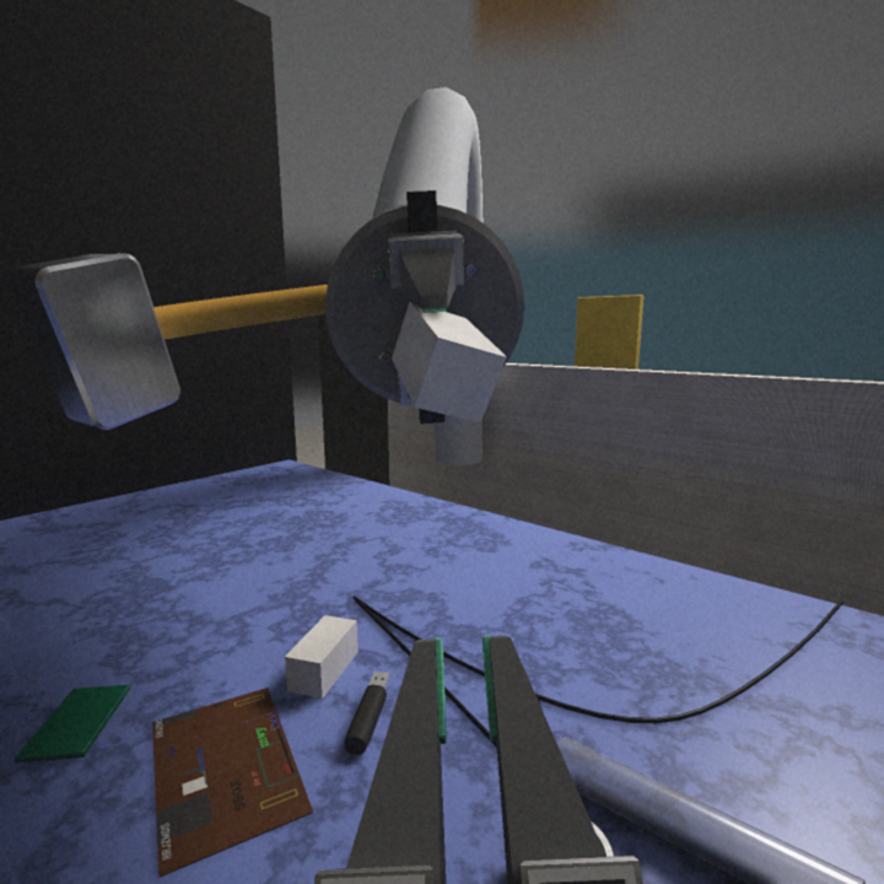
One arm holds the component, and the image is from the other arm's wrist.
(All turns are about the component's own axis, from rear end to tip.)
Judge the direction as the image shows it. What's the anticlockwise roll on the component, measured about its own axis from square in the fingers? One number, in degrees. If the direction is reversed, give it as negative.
-20.9
